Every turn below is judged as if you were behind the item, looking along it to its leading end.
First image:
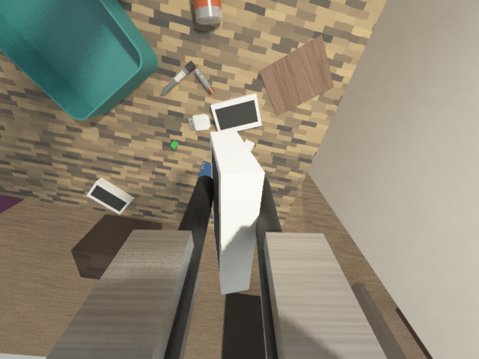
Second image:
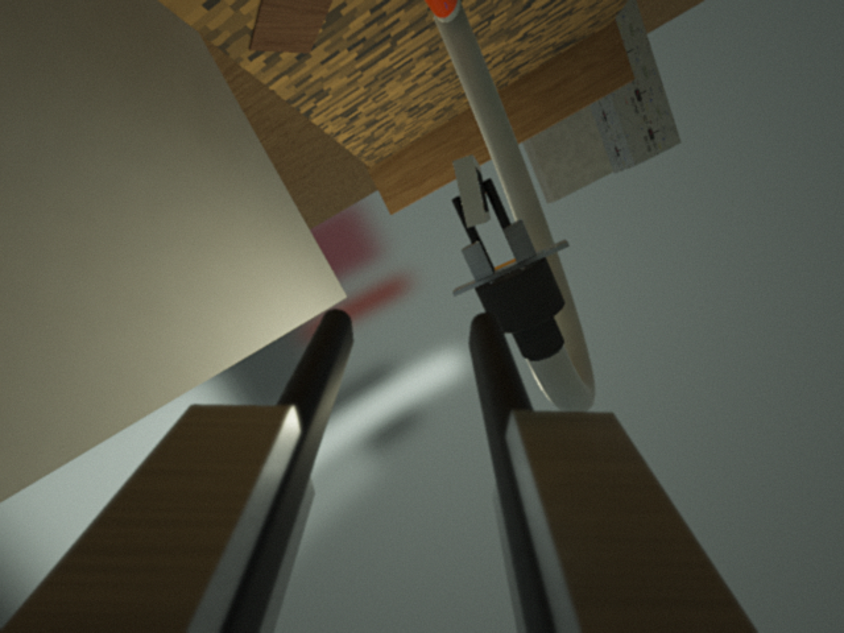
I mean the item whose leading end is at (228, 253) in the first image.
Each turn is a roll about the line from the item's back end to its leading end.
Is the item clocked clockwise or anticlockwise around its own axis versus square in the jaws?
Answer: Anticlockwise
